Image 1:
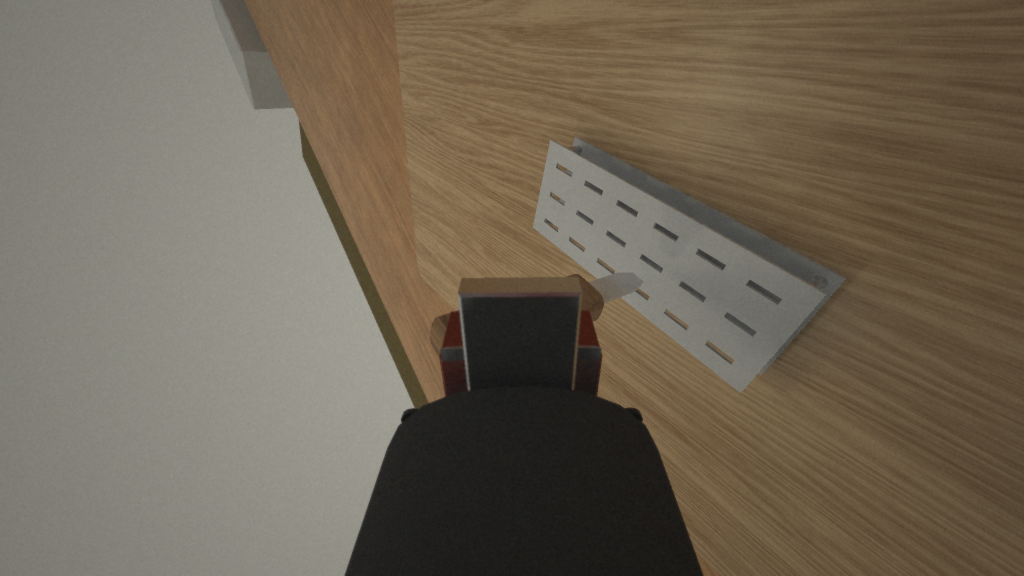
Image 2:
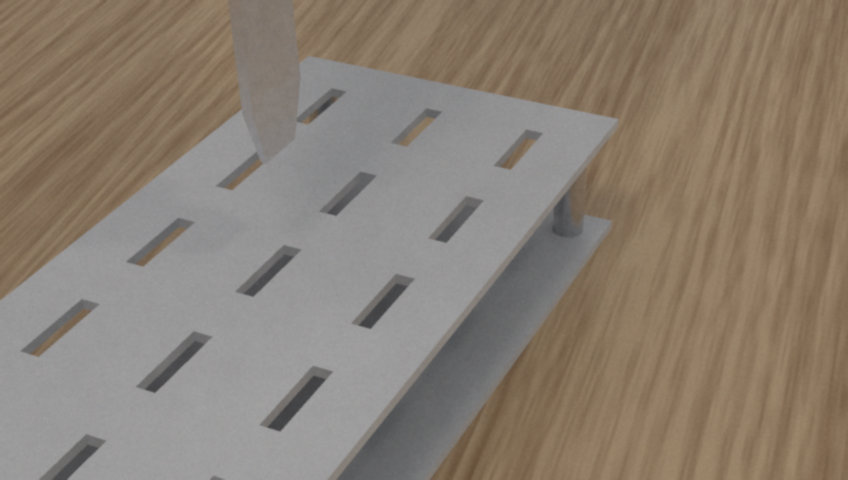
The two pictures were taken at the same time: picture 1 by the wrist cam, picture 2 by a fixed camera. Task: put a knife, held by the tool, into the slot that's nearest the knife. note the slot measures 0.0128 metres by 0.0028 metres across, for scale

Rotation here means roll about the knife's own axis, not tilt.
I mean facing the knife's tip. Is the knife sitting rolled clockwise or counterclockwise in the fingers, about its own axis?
counterclockwise

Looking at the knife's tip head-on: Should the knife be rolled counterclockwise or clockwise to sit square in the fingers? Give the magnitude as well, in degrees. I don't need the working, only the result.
clockwise, 14.1 deg
